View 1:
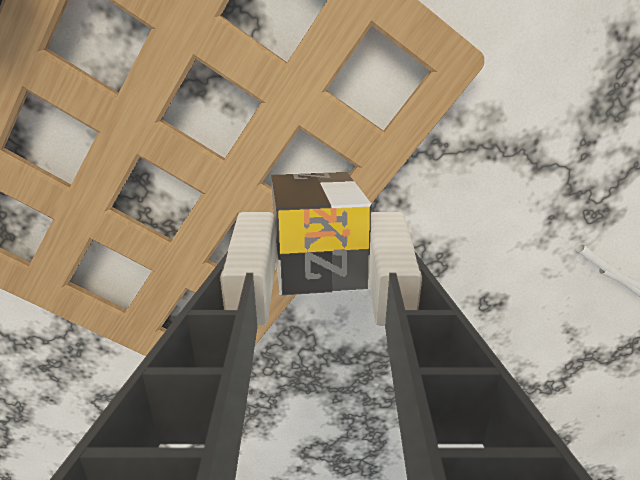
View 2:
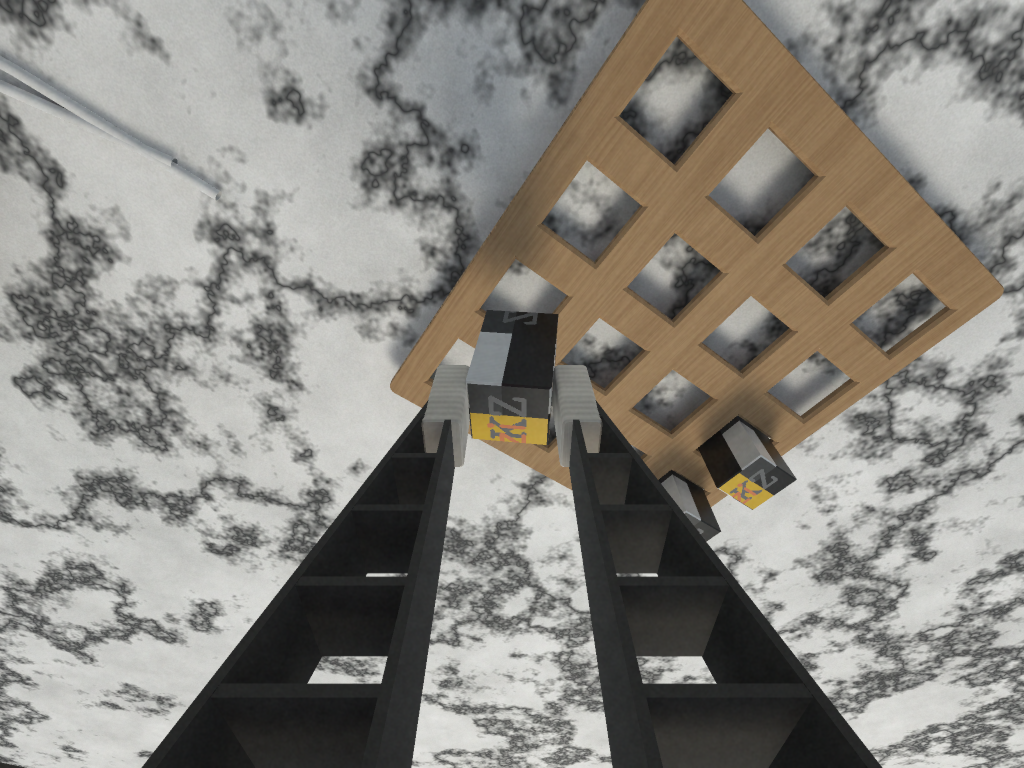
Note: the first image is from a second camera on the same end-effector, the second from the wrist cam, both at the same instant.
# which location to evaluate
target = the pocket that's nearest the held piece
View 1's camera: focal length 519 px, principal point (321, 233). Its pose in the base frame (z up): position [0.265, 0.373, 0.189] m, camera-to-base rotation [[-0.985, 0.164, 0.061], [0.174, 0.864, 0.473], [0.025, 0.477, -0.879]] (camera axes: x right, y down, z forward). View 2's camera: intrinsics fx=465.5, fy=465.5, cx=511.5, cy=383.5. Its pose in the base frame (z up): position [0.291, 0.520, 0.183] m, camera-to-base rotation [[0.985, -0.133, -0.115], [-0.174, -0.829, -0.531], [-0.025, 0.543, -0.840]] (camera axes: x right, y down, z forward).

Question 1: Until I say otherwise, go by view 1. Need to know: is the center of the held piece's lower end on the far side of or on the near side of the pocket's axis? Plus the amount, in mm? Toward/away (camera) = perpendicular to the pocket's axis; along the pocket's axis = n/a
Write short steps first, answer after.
View 1: leading end at (309, 209), pocket at (309, 176)
View 2: leading end at (522, 340), pocket at (523, 304)
Let g be the gap along the axis, d the offset away from view 1's camera, and s the offset to the right in view 1
s ≈ 0.1 mm
In view 1 it looks 10.4 mm out along the axis: 0.38 g + 0.93 d = 10.4
In view 2 it looks 12.4 mm out along the axis: 0.39 g - 0.92 d = 12.4
Solving: g = 29.6 mm, d = -0.9 mm
=> Near side, 0.9 mm
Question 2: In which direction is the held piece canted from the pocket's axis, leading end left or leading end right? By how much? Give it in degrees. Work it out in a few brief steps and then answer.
Leading end at (309, 209)
30 mm back along its center line: (321, 241)
If it were straight, that would be at (310, 257)
The difference has a component of 11.1 px right
At about 3.7 px/mm, that's 11.1 / 3.7 = 3.0 mm
Its back end leans asin(3.0 / 30) = 6° that way, so its leading end points left
=> Left, 6°
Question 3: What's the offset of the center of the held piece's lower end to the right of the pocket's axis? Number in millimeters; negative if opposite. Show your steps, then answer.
Leading end at (309, 209), pocket at (309, 176)
Gap along the axis ≈ 29.5 mm
Pushed straight in, it lands at (309, 174)
Its miss has a component of 0.3 px right
Scale that way ≈ 2.68 px/mm
Offset = 0.3 / 2.68 = 0.1 mm
=> 0.1
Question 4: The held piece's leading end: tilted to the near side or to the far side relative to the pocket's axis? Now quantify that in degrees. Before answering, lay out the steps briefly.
Leading end at (309, 209)
30 mm back along its center line: (321, 241)
If it were straight, that would be at (310, 257)
The difference has a component of 14.7 px to the near side
At about 3.19 px/mm, that's 14.7 / 3.19 = 4.6 mm
Its back end leans asin(4.6 / 30) = 9° that way, so its leading end points to the far side
=> Far side, 9°
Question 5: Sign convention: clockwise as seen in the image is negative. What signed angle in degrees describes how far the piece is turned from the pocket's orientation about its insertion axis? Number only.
35
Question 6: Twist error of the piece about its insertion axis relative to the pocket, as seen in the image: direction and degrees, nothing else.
counterclockwise 35°
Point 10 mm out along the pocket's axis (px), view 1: (309, 187)
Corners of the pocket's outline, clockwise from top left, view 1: (299, 129), (357, 168), (317, 219), (261, 184)
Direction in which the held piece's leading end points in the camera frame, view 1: [-0.12, -0.33, 0.93]
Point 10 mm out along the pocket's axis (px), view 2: (523, 314)
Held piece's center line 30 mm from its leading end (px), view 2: (511, 398)
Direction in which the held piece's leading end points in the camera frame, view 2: [0.12, -0.66, 0.74]
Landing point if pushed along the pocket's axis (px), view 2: (522, 306)
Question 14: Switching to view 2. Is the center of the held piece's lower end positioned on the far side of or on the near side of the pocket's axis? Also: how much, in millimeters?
Far side, 0.8 mm
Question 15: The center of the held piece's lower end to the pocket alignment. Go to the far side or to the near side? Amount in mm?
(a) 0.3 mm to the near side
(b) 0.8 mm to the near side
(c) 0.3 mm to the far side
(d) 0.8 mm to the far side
b
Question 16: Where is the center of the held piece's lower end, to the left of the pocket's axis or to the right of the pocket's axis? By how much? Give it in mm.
Left, 0.1 mm
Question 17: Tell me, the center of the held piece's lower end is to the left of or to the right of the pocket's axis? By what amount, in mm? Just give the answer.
Left, 0.1 mm
